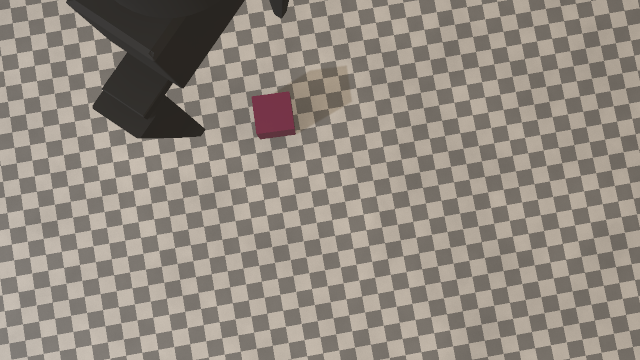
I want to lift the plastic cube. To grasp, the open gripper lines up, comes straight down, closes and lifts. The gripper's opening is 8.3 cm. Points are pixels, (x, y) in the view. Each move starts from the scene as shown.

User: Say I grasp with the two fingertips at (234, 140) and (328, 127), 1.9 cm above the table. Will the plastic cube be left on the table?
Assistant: No

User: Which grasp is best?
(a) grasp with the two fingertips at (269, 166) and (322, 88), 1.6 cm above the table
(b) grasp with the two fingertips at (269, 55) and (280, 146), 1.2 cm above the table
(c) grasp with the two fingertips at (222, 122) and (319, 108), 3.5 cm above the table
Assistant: (b)

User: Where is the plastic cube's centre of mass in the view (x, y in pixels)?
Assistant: (274, 116)

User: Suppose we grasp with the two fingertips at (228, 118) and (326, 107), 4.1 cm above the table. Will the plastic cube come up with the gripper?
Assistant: No.

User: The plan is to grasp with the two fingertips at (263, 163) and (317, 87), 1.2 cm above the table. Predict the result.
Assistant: It slips out as the fingers close.

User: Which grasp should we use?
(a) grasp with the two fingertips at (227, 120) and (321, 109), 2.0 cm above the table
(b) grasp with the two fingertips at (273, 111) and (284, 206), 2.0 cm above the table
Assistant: (a)

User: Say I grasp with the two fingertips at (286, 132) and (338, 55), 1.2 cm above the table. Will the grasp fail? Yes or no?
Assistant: Yes

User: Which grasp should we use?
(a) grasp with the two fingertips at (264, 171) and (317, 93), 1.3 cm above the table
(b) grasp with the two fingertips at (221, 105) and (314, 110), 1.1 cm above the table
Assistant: (b)

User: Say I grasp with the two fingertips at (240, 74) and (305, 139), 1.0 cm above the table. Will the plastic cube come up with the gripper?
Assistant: Yes

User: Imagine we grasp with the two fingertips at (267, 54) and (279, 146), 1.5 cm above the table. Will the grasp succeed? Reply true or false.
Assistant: true
